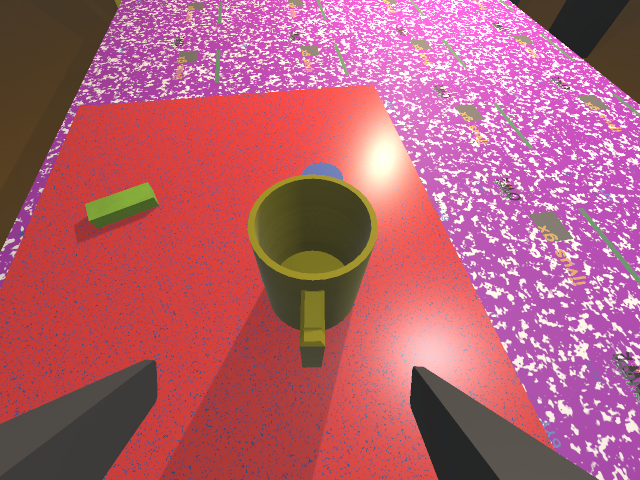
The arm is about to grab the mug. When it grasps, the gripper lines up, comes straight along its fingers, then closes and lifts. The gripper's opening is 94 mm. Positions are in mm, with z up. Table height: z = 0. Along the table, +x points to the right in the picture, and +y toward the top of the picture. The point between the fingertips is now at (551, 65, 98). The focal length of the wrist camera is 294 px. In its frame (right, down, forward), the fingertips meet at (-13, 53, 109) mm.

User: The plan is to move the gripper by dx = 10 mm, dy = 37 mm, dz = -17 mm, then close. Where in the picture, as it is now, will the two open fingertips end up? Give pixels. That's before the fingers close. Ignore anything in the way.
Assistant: (215, 301) and (408, 306)

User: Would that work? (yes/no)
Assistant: no

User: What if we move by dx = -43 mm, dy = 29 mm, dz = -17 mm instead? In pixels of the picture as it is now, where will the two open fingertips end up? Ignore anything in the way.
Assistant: (97, 315) and (299, 320)

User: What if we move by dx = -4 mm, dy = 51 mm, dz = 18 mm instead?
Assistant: (164, 235) and (392, 242)
